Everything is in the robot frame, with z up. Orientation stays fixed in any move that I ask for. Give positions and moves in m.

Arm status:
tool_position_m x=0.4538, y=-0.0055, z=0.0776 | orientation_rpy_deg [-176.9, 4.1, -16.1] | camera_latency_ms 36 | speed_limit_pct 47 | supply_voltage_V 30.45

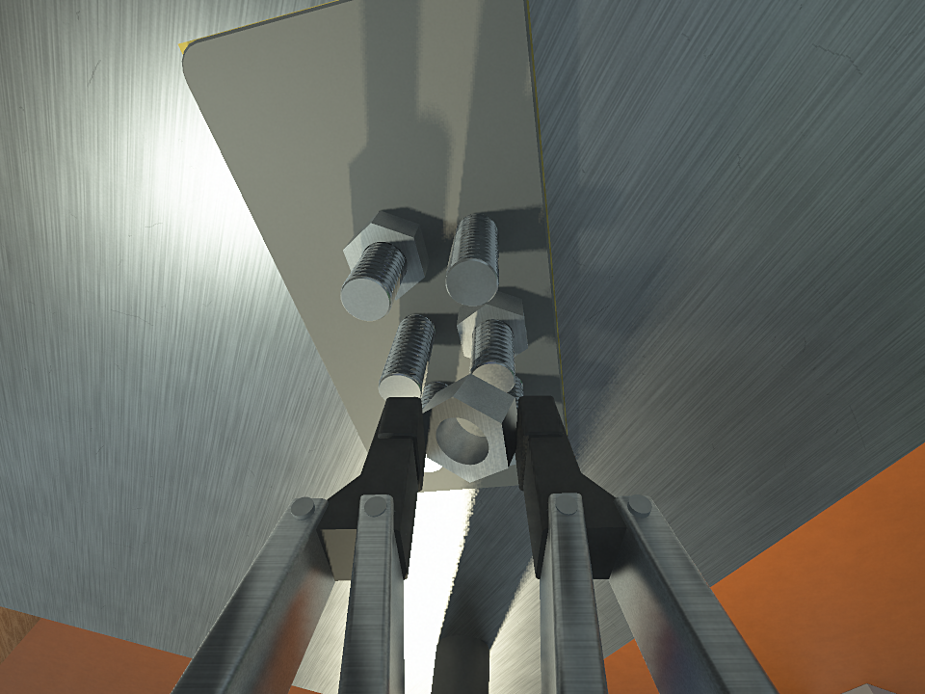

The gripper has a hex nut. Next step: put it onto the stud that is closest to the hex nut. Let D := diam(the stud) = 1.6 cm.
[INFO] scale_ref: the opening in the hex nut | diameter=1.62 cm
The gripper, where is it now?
x=0.4538, y=-0.0055, z=0.0776

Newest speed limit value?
47%
